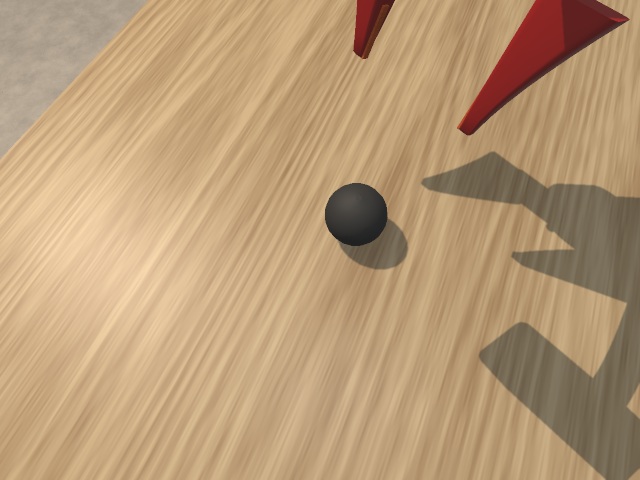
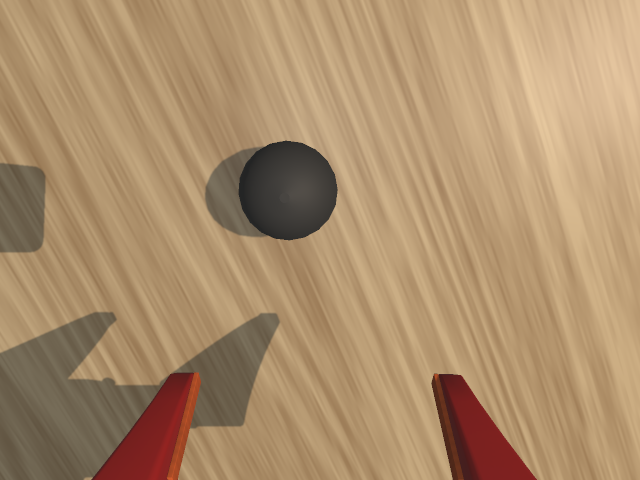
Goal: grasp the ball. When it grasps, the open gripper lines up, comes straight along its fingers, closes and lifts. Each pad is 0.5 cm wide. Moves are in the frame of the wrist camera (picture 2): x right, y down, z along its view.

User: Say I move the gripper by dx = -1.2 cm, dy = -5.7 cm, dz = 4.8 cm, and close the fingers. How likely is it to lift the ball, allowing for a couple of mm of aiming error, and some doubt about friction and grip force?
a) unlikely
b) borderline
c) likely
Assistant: c

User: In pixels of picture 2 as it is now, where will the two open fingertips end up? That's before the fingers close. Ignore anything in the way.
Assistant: (202, 192) and (369, 193)

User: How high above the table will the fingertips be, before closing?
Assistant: 2.2 cm

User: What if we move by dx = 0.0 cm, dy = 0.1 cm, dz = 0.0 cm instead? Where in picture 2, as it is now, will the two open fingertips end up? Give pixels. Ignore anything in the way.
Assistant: (200, 381) and (432, 383)

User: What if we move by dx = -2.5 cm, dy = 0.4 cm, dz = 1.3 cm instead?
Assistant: (129, 377) and (339, 378)
